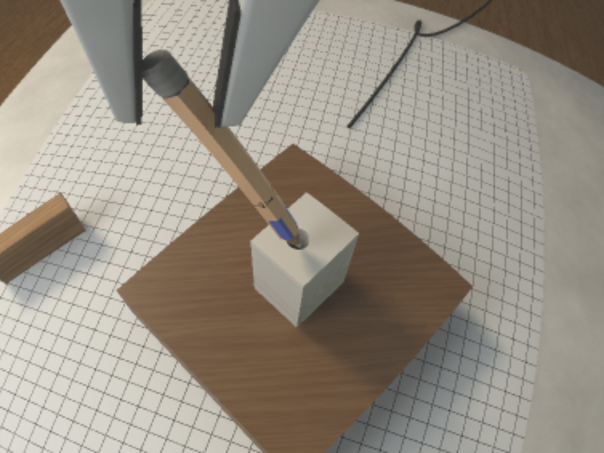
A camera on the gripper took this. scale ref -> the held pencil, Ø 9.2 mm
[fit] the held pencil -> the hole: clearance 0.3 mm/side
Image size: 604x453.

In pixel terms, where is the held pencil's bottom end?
(299, 246)
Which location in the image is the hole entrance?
(297, 238)
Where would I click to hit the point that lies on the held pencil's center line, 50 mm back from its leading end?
(245, 172)
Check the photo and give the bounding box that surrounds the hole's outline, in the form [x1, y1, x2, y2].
[285, 228, 310, 249]
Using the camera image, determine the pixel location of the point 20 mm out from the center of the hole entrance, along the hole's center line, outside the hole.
(300, 210)
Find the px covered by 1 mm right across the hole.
2.5
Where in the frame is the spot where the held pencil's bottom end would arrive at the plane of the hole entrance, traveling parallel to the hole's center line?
(299, 248)
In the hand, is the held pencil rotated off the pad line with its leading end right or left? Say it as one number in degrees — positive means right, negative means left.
36
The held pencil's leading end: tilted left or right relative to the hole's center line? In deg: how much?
Right, 22°
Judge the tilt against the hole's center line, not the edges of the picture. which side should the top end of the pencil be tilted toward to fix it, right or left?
right
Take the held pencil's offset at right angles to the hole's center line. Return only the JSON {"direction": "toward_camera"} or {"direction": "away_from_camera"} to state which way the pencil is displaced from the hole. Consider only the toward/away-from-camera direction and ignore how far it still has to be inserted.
{"direction": "toward_camera"}
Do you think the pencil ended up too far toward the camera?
Yes
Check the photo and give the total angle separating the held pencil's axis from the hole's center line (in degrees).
22°
